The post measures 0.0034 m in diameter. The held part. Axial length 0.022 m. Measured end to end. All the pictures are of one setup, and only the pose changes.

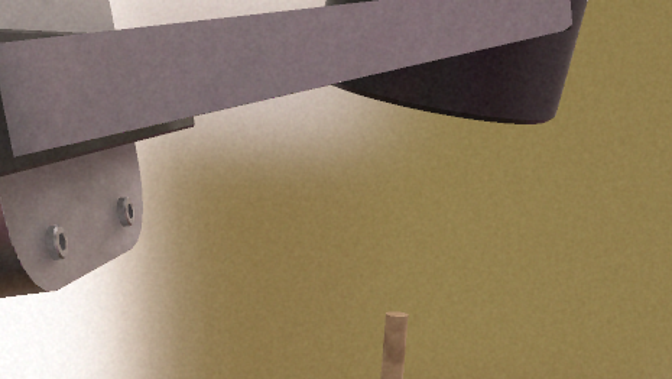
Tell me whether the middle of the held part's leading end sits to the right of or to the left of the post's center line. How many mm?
right, 2 mm

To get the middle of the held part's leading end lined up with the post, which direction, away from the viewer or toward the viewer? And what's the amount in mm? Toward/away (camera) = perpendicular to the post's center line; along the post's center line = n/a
0 mm

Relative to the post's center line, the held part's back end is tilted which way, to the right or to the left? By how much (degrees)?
right, 9 deg
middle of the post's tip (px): x=397, y=314
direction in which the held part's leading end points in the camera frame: [-0.16, 0.90, 0.40]

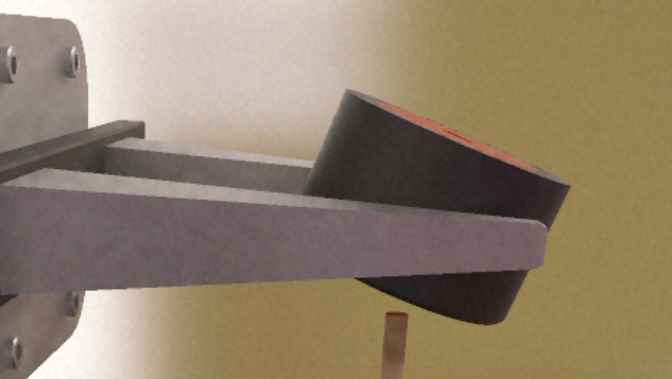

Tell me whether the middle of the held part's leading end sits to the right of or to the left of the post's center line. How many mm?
left, 1 mm

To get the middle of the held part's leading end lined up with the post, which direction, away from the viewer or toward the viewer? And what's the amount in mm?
away, 1 mm

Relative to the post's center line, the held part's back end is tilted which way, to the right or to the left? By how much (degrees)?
right, 20 deg
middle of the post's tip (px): x=397, y=314
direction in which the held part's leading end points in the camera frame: [-0.37, 0.87, 0.31]

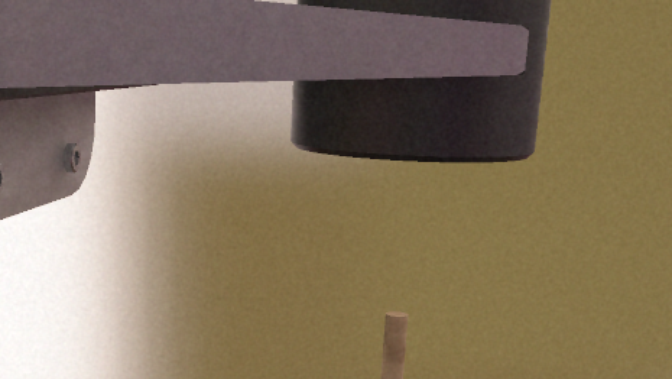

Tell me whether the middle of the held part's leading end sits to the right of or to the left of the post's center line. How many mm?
0 mm

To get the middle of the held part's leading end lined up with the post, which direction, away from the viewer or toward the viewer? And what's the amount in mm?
0 mm

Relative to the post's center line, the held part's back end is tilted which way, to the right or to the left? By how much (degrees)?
0 deg
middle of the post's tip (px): x=397, y=314
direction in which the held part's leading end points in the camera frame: [-0.03, 0.96, 0.29]

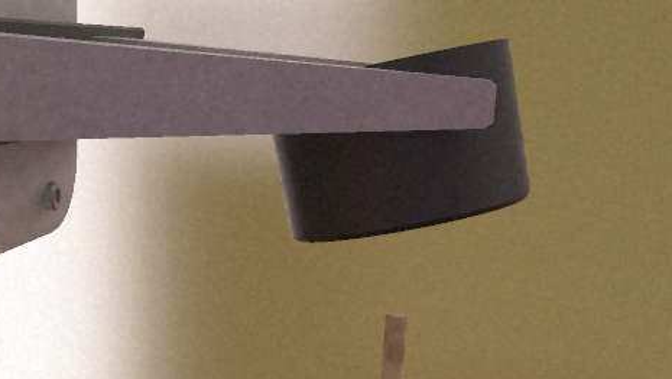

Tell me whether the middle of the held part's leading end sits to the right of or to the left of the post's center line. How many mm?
right, 1 mm

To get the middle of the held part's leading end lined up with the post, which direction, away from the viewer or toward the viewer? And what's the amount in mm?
away, 1 mm

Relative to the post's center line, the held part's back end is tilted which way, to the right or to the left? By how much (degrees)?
left, 14 deg
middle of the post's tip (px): x=397, y=314
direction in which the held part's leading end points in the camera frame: [0.20, 0.96, 0.21]

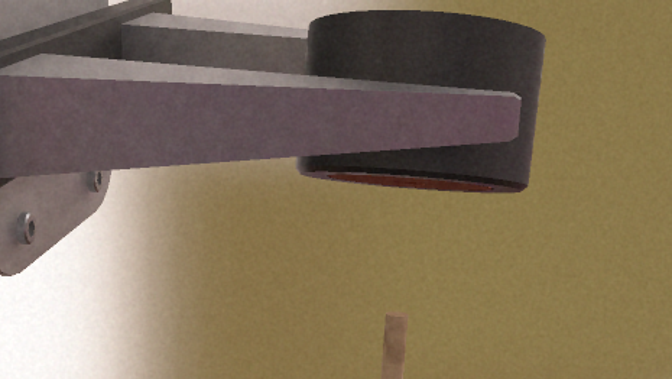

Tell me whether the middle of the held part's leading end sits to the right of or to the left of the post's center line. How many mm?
0 mm

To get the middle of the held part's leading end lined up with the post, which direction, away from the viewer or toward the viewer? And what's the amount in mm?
toward, 6 mm

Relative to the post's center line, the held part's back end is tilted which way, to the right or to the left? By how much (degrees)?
right, 2 deg
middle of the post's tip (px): x=397, y=314
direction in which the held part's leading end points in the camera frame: [-0.09, 0.99, 0.14]

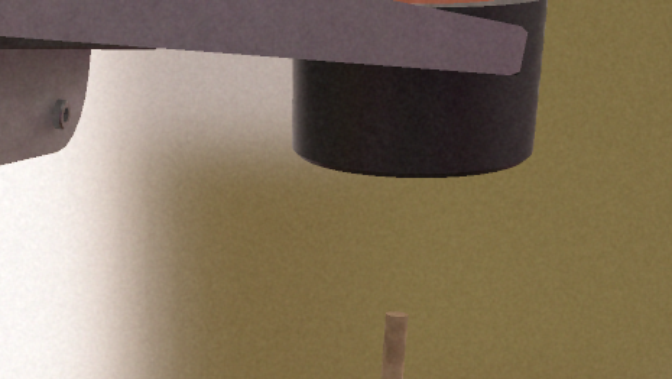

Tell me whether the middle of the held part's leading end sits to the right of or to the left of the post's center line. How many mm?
0 mm

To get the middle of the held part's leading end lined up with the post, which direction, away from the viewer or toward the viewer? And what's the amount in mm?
toward, 2 mm

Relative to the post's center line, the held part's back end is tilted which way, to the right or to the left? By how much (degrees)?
left, 1 deg
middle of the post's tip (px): x=397, y=314
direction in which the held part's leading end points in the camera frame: [0.01, 0.91, 0.41]

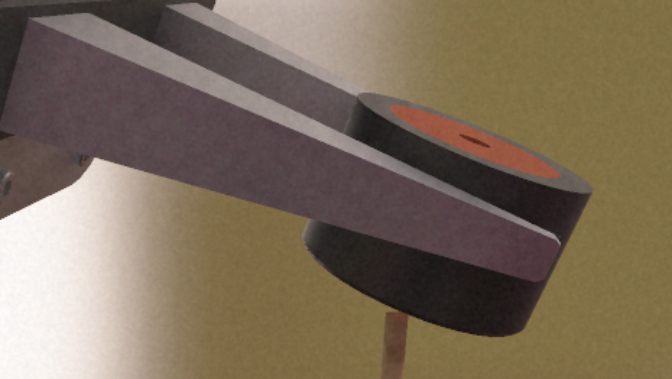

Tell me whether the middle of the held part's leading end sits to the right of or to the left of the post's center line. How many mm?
right, 2 mm

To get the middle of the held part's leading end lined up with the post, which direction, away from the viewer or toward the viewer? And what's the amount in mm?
away, 4 mm

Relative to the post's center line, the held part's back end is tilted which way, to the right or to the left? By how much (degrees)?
right, 19 deg
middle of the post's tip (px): x=397, y=314
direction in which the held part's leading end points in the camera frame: [-0.33, 0.86, 0.39]
